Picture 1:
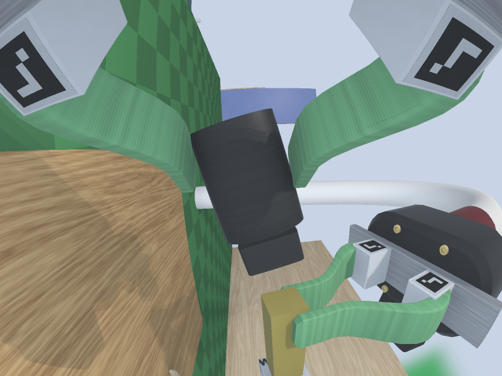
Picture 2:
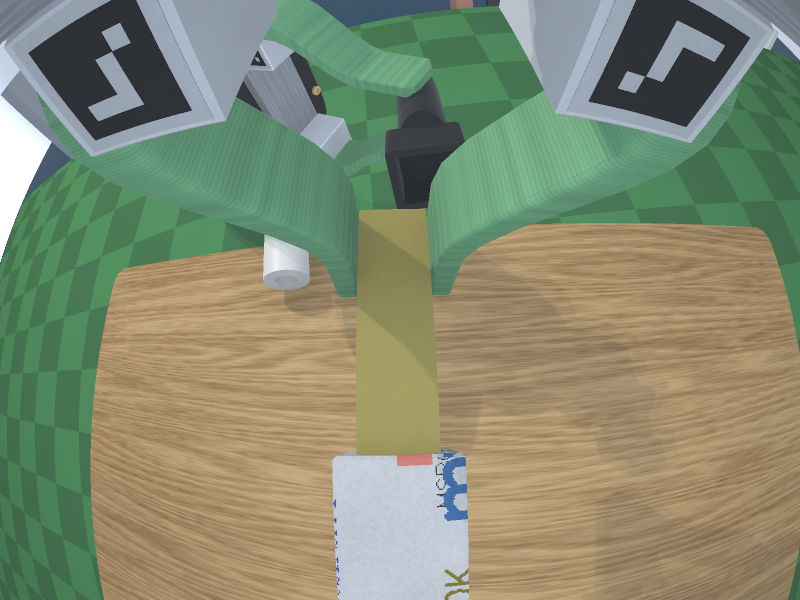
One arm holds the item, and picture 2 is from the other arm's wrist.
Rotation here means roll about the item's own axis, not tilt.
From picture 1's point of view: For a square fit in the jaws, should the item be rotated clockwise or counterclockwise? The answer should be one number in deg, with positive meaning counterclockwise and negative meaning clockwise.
0

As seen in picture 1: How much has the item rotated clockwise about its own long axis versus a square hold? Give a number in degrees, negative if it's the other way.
0

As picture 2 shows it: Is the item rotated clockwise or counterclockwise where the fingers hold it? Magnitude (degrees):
0°

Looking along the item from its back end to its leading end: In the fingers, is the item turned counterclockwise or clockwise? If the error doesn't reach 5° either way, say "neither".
neither
